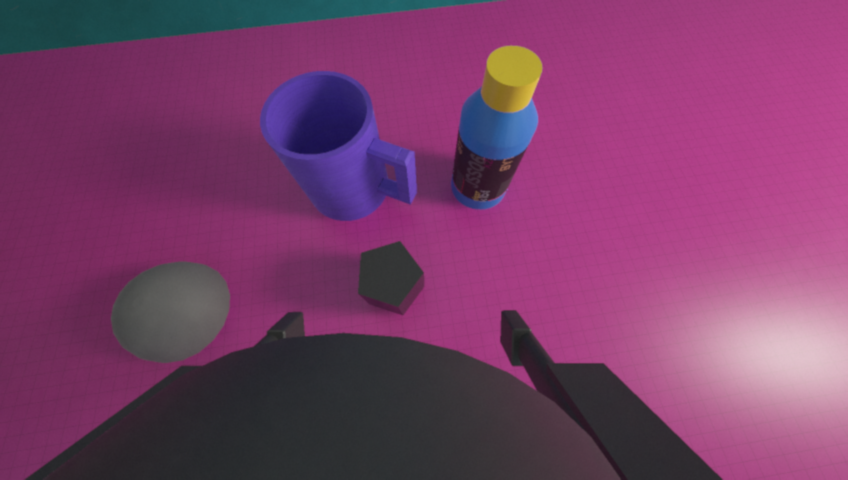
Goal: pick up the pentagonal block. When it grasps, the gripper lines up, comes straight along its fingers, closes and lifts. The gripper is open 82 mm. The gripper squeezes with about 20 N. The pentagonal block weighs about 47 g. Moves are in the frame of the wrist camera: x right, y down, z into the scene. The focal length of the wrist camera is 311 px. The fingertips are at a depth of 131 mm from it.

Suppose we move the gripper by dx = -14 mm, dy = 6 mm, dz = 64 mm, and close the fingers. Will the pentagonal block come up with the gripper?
No

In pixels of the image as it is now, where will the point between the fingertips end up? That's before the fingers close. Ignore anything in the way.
(386, 308)

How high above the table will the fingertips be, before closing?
37 mm

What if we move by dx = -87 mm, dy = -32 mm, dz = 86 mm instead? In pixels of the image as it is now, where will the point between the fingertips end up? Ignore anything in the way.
(286, 246)

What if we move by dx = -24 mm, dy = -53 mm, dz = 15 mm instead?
(354, 205)

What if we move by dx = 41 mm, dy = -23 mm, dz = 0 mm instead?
(500, 273)

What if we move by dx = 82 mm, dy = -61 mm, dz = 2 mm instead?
(594, 183)

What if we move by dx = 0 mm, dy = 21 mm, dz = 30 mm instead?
(406, 352)

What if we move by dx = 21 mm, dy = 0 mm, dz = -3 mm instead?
(453, 329)

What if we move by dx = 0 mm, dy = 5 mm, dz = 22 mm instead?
(405, 324)
